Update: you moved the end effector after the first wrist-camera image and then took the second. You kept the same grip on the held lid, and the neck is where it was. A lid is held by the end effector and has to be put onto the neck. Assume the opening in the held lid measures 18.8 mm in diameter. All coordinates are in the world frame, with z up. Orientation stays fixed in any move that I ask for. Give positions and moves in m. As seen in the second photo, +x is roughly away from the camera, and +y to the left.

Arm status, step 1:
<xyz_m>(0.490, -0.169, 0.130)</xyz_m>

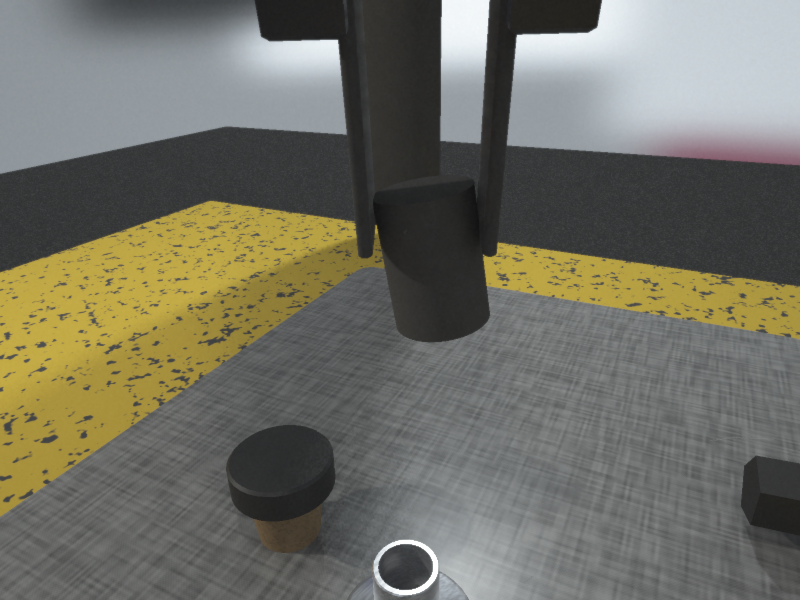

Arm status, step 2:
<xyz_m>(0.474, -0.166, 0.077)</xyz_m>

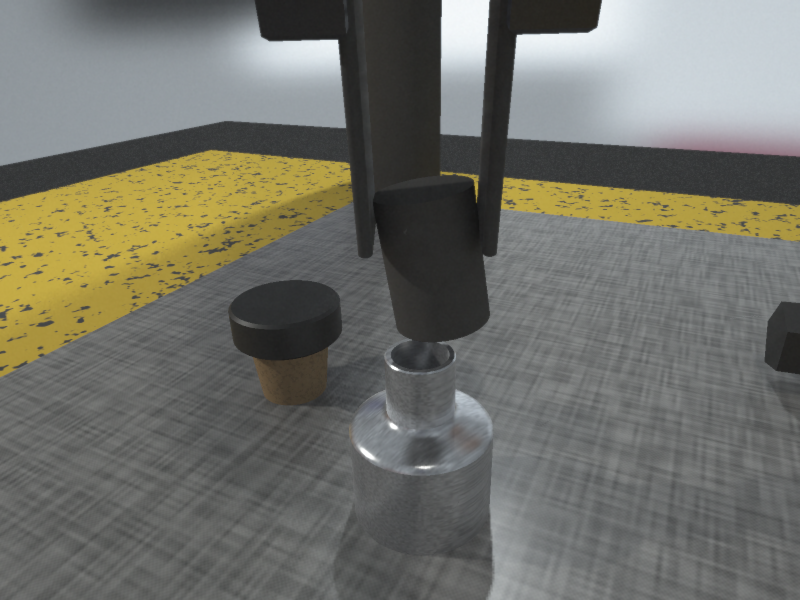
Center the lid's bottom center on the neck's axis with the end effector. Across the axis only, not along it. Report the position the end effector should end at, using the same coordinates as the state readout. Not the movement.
(0.472, -0.161, 0.077)
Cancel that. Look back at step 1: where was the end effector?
(0.490, -0.169, 0.130)
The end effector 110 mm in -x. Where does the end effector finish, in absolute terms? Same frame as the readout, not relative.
(0.364, -0.166, 0.077)
